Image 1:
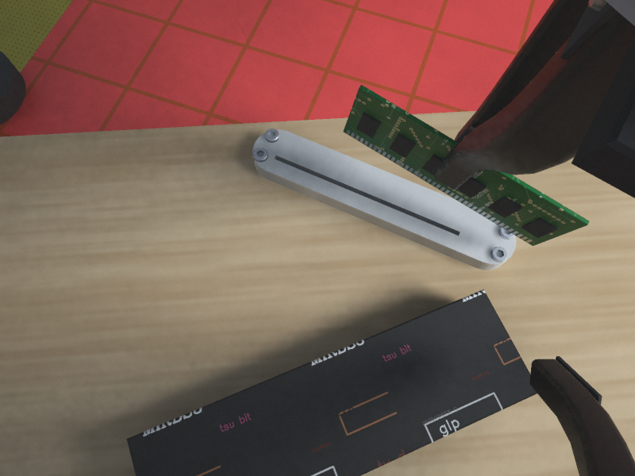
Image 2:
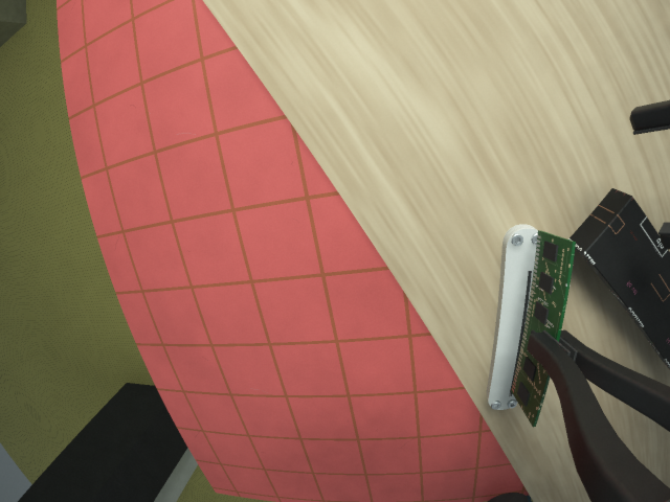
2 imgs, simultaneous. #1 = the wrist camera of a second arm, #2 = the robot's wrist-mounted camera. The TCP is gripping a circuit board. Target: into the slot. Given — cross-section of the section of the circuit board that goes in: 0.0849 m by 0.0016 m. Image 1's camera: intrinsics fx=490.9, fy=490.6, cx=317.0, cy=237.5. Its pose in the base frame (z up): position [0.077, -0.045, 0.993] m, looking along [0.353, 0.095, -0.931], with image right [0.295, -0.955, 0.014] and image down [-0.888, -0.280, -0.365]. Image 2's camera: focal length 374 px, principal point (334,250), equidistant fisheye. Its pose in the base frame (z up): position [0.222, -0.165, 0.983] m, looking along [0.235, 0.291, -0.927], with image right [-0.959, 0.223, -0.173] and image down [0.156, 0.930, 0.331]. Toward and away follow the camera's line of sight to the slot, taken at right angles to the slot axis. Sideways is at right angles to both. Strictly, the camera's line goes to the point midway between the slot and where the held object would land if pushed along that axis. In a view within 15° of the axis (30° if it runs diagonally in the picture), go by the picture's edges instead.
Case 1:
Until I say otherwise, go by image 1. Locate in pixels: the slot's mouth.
(364,194)
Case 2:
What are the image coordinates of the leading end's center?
(438,187)
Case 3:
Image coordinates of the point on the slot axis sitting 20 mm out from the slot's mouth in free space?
(369,171)
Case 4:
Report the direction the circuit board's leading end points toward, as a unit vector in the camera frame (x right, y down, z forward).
[-0.10, 0.22, 0.97]
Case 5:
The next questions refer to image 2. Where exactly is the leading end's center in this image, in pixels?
(527,316)
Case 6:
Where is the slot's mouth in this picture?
(520,340)
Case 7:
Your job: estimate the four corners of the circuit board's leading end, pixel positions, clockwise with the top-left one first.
(537,234), (540,234), (514,387), (511,387)
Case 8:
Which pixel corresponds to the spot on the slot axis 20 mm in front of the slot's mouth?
(530,360)
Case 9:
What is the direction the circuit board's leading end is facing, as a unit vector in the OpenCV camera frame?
[0.09, -0.19, 0.98]
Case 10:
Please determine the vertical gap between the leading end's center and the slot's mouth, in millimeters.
19.2 mm
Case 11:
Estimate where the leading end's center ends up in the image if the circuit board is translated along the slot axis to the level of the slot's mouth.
(517,299)
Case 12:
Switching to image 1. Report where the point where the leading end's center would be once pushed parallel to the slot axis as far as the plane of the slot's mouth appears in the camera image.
(427,208)
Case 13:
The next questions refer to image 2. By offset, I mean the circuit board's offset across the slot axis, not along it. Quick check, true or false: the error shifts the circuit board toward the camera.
True
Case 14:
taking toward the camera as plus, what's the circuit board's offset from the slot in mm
+25.5 mm
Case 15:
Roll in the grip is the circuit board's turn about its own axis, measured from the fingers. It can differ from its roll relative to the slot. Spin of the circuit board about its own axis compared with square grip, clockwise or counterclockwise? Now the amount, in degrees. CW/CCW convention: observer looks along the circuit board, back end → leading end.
clockwise, 1°
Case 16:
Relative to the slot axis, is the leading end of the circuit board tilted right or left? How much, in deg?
left, 9°
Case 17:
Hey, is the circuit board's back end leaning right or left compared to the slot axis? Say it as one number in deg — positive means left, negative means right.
-9
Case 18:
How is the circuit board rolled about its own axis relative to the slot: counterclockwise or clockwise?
clockwise
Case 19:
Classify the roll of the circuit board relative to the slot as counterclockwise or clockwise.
clockwise
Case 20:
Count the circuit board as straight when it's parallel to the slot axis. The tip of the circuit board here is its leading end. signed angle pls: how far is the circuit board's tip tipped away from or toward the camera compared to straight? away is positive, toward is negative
+4°
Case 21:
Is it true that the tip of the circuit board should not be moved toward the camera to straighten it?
No
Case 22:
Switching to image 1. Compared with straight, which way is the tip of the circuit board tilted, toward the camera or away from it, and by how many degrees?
Away from the camera, 6°
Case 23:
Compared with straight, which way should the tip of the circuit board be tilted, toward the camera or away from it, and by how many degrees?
Toward the camera, 6°
